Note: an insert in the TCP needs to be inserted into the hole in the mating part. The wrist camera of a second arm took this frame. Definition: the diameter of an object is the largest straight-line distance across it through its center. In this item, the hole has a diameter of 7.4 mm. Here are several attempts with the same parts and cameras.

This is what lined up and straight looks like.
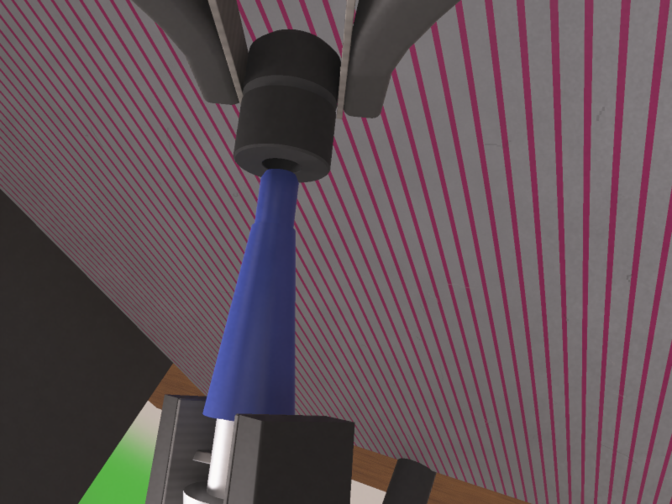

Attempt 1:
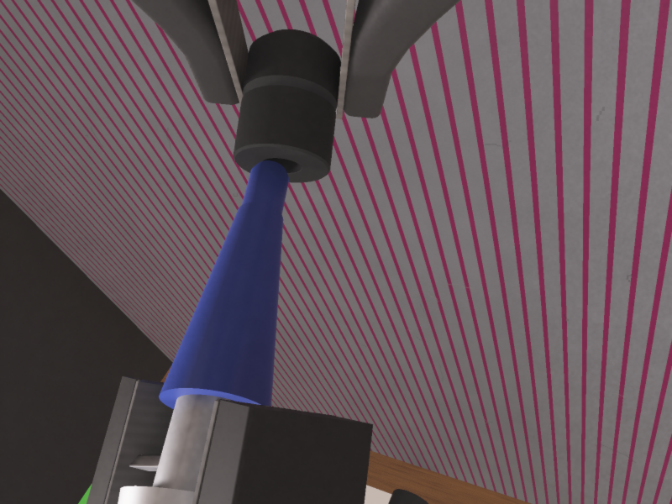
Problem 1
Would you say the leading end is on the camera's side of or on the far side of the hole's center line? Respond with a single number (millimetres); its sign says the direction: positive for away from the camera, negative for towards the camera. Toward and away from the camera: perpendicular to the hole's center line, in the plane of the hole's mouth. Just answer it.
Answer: -1.3
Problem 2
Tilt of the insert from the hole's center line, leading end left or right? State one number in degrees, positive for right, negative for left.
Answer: 4.1
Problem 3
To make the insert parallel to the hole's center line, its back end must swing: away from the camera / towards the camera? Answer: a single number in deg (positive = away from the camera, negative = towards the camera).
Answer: 20.2
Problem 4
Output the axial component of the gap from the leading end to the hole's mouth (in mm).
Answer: 1.8 mm
